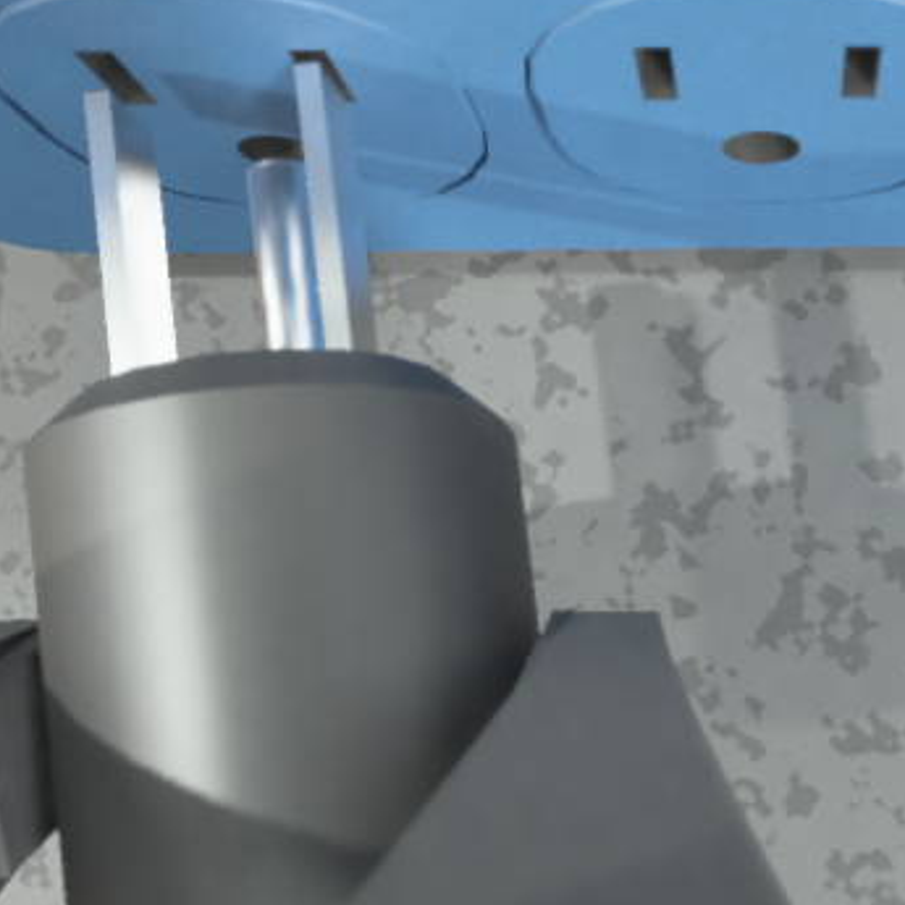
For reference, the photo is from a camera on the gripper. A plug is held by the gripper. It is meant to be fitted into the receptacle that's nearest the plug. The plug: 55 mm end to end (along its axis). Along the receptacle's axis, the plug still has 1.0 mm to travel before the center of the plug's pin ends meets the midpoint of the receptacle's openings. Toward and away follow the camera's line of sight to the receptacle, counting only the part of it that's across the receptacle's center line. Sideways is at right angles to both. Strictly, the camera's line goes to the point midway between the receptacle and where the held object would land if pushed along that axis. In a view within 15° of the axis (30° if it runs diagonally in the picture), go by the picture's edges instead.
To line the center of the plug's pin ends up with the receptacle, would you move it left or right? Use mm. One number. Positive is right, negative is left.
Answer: -0.1

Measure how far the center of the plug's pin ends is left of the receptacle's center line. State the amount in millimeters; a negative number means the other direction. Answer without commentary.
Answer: -0.1

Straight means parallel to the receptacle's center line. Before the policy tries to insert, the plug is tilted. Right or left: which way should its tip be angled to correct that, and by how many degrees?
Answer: Right, 7 degrees
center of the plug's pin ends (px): (251, 131)
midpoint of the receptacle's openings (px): (249, 114)
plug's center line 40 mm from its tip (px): (317, 737)
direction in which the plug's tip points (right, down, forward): [-0.13, -0.99, 0.08]
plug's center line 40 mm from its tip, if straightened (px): (239, 742)
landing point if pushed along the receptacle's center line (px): (251, 116)
